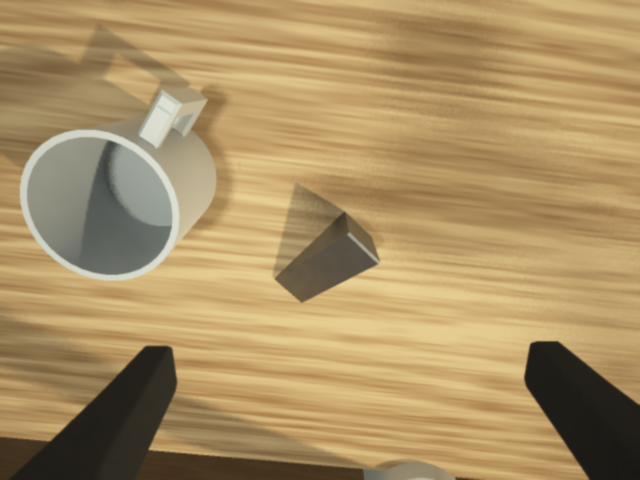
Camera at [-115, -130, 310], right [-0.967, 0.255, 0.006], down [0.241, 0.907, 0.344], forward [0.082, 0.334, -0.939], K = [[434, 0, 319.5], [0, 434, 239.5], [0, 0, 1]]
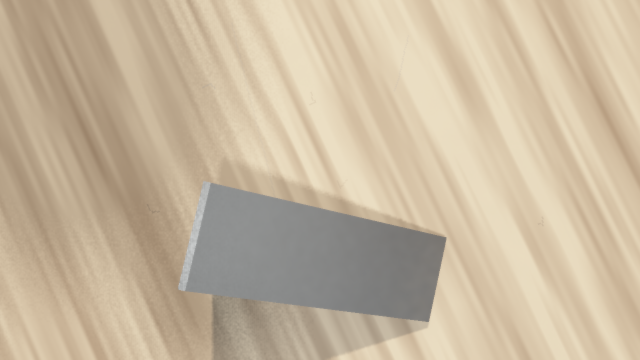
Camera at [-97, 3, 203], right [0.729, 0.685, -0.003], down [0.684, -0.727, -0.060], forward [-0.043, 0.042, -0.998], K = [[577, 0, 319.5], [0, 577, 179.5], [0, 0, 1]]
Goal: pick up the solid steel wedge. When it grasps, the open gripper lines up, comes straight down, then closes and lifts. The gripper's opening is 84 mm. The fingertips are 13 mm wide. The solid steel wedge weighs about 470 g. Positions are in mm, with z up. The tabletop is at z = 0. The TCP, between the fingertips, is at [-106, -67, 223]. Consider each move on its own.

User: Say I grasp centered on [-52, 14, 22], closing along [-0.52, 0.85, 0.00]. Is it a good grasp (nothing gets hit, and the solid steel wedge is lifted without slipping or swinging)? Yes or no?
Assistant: No

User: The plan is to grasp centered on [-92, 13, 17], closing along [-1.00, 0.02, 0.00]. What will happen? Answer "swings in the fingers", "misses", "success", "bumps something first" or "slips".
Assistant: slips

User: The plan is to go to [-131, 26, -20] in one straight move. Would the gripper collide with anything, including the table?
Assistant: Yes.

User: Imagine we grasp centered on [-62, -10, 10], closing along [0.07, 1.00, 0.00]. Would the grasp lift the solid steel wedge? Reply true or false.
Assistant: false

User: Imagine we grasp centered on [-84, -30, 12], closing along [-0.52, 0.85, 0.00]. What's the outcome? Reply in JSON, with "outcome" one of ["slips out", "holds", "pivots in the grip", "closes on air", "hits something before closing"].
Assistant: {"outcome": "holds"}

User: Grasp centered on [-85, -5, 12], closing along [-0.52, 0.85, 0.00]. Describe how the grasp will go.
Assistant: It's held firmly, and lifts cleanly.

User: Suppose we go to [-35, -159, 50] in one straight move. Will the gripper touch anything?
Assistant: No

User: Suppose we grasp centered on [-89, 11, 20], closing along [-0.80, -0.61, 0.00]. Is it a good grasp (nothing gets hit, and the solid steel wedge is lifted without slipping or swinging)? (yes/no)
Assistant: no

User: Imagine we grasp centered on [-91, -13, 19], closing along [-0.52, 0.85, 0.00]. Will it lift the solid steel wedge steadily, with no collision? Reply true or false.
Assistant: true

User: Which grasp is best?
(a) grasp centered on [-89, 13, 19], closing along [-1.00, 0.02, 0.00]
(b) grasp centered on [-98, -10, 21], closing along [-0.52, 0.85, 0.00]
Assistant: (b)

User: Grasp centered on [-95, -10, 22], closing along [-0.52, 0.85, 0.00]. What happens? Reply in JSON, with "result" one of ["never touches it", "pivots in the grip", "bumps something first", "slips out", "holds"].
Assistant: {"result": "holds"}

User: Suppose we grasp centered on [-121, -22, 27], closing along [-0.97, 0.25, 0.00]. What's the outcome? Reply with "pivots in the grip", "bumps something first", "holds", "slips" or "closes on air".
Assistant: slips

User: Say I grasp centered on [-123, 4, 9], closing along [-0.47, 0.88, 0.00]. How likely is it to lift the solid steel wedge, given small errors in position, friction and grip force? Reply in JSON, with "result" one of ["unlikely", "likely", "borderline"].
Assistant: {"result": "borderline"}
